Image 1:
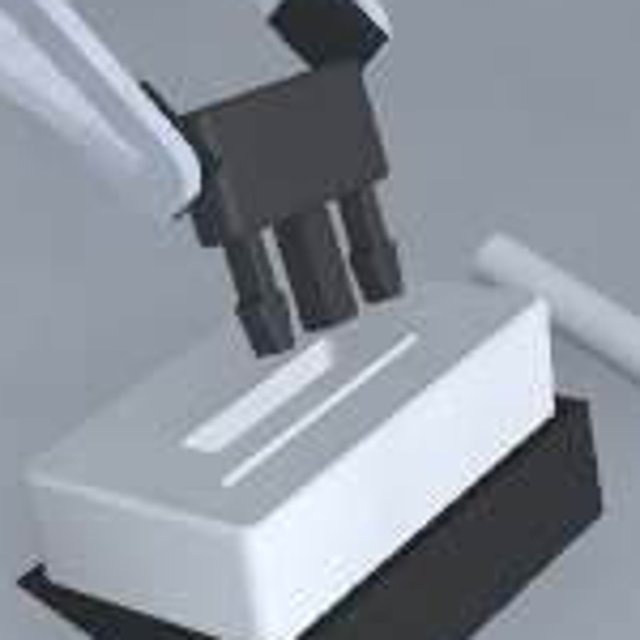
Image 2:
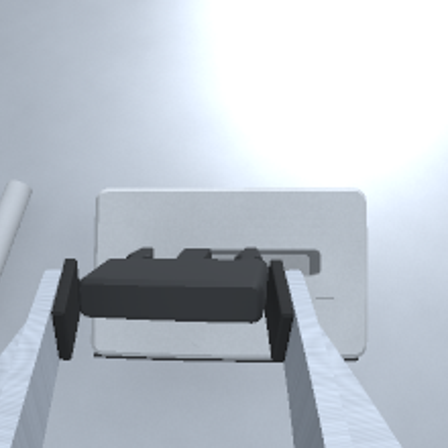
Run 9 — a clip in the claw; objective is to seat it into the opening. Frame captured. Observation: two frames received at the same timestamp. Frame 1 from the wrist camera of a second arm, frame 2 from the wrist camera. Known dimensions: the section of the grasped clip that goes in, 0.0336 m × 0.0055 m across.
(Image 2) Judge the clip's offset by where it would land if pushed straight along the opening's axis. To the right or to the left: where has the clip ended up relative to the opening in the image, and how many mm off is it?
To the left, 14.6 mm
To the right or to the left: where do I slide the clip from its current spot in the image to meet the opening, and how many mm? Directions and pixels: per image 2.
To the right, 14.6 mm
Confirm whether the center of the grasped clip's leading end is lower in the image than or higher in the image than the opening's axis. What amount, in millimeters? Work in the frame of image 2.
higher, 1.4 mm
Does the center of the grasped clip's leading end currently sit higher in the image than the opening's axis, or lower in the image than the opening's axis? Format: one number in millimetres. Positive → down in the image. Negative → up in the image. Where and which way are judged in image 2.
-1.4
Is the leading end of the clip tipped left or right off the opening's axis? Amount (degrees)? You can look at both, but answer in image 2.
right, 9.1 degrees
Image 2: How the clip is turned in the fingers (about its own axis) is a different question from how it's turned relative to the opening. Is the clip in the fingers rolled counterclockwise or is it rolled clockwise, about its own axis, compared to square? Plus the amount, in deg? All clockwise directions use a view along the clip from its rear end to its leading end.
counterclockwise, 2.8 degrees
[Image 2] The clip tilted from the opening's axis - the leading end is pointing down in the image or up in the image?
up
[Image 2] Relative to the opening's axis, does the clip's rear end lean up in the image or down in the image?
down
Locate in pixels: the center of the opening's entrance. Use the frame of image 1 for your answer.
(271, 393)
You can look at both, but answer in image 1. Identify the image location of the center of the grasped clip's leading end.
(332, 325)
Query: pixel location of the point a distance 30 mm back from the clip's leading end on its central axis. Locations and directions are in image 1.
(274, 130)
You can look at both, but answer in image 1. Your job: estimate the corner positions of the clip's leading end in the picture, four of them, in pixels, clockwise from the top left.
(254, 358), (377, 299), (406, 293), (282, 352)
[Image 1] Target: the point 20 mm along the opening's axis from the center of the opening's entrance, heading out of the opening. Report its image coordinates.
(251, 269)
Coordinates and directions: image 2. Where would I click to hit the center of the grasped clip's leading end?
(198, 258)
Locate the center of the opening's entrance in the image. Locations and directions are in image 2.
(254, 262)
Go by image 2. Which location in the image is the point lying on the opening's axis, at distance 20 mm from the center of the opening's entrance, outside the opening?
(261, 257)
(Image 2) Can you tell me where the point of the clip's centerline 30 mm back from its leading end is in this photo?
(173, 292)
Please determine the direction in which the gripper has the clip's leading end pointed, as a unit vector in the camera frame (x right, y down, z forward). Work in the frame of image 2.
[0.37, -0.14, 0.92]
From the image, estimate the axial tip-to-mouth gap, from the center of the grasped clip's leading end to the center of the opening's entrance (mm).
4.2 mm
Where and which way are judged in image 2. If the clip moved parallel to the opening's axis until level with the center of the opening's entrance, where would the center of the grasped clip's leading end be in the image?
(199, 259)
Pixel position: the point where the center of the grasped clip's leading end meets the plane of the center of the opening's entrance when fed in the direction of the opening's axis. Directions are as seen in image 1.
(335, 349)
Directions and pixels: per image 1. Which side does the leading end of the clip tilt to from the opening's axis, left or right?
right
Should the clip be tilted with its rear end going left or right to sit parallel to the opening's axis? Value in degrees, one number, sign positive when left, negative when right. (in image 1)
-8.1
